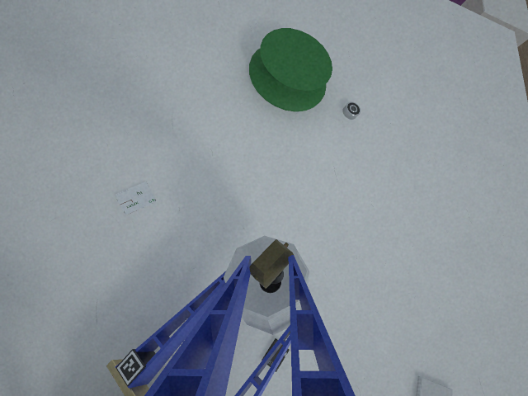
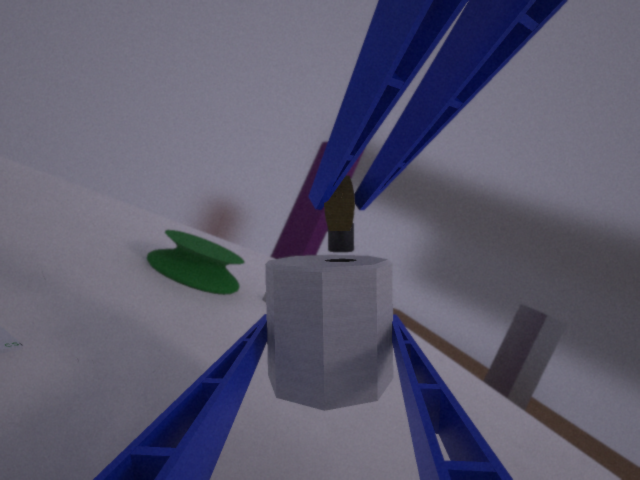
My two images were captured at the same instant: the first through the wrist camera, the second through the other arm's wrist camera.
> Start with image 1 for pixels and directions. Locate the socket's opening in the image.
(270, 281)

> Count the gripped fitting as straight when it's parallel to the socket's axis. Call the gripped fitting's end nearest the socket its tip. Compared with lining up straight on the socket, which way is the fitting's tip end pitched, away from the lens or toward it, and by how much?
Away from the lens, 2°

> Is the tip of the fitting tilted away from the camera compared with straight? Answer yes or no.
yes

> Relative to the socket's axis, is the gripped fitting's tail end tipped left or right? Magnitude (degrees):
2° left

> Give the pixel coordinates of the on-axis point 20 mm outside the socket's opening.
(267, 271)

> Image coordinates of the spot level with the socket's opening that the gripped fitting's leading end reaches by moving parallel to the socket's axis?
(275, 276)

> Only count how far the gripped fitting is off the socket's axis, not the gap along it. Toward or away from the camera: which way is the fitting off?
Away from the camera

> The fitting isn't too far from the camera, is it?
Yes, it is.

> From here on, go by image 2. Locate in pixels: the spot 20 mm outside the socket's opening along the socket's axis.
(340, 216)

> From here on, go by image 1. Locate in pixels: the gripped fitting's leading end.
(274, 274)

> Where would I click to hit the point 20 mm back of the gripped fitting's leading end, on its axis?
(271, 264)

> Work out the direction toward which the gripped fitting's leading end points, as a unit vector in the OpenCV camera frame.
[0.12, 0.53, 0.84]

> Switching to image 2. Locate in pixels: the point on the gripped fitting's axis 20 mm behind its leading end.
(340, 208)

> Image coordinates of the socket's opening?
(340, 260)

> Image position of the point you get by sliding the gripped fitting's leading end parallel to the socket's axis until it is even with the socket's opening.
(341, 259)

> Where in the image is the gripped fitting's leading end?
(341, 250)

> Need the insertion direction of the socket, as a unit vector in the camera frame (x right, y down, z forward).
[0.02, 1.00, 0.05]
